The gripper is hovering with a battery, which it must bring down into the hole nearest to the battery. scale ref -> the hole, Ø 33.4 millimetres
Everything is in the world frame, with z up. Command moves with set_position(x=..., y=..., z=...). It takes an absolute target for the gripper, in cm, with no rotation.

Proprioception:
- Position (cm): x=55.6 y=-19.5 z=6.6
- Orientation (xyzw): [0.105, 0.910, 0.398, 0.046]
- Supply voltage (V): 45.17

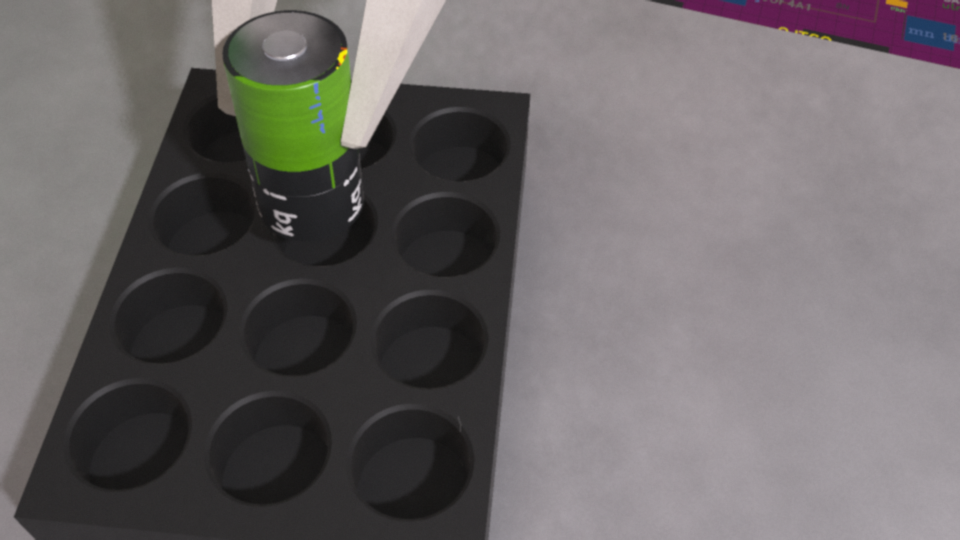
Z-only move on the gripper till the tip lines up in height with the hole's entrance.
set_position(x=55.6, y=-19.5, z=4.9)

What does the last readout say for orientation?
[0.105, 0.910, 0.398, 0.046]
